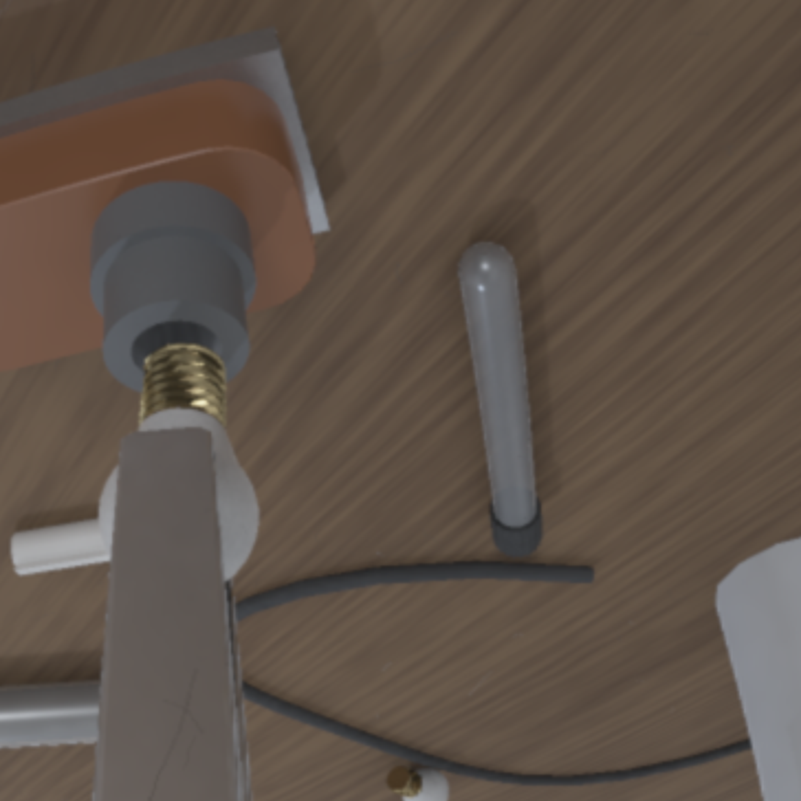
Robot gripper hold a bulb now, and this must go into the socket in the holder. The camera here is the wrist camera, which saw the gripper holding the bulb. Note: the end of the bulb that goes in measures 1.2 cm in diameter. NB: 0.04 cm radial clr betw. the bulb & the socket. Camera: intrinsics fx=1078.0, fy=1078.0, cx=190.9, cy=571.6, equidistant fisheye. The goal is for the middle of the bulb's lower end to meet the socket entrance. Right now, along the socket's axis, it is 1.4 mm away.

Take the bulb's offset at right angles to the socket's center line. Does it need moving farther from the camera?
No.
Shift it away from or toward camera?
Toward
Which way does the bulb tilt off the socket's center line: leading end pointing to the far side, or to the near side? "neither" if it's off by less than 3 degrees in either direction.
neither
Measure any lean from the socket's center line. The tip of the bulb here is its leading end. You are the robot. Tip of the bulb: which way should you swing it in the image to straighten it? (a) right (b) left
b
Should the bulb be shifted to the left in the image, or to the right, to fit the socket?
It should be shifted to the left.
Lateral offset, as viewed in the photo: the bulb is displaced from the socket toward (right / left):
Right
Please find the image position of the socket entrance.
(176, 351)
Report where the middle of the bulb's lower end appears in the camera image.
(185, 367)
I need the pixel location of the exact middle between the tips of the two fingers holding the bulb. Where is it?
(181, 502)
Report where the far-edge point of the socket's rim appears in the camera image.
(177, 380)
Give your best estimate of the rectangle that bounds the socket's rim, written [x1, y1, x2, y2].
[131, 320, 221, 380]
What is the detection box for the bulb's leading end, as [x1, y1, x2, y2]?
[144, 341, 225, 392]
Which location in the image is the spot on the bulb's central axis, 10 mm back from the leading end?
(182, 423)
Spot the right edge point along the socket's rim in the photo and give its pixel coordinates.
(221, 349)
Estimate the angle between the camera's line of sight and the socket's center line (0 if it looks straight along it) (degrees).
48
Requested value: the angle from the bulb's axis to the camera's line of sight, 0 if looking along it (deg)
50
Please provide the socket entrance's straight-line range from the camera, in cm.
15.4 cm
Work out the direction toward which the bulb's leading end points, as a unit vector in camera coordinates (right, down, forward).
[0.03, -0.87, 0.48]
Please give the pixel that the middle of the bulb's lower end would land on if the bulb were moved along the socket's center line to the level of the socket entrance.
(184, 360)
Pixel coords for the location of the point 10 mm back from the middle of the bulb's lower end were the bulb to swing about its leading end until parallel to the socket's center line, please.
(188, 423)
